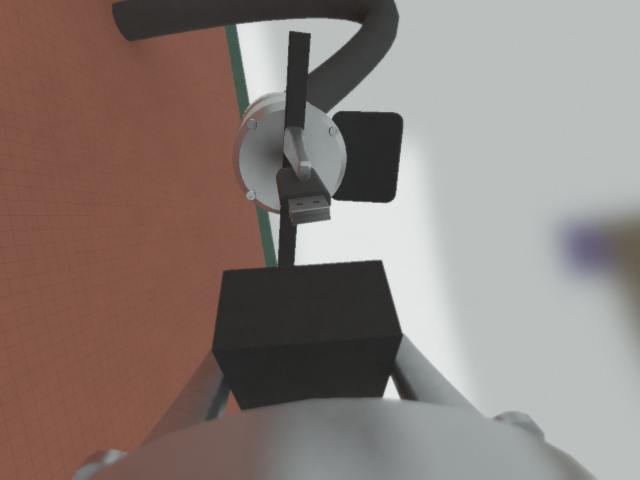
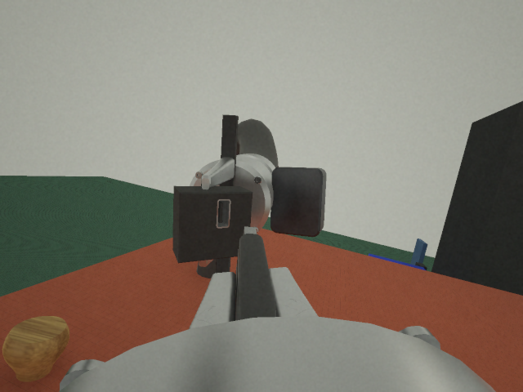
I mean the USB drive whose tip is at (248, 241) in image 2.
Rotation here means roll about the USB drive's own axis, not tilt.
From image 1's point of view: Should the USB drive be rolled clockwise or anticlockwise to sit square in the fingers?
clockwise
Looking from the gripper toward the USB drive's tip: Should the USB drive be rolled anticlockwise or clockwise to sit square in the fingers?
anticlockwise
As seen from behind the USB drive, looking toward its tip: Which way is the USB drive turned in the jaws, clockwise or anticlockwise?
clockwise
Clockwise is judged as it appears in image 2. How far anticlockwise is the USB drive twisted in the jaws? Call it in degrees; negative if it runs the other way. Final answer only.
-10.4
